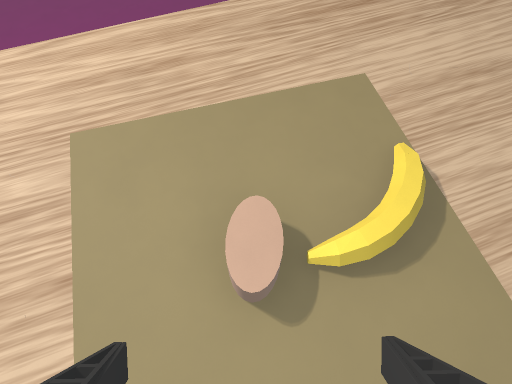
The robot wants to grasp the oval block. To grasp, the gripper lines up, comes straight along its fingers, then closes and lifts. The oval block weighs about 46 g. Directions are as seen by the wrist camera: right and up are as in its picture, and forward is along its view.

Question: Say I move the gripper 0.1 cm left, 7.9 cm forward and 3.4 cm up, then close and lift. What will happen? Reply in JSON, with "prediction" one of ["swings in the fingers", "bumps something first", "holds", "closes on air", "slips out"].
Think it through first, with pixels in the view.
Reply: Open fingertips: (172, 245) and (334, 242)
Their height above the table: 3.3 cm
Way in: clear.
Between the pads: nothing. They close 0.5 cm short of it.
Answer: {"prediction": "closes on air"}
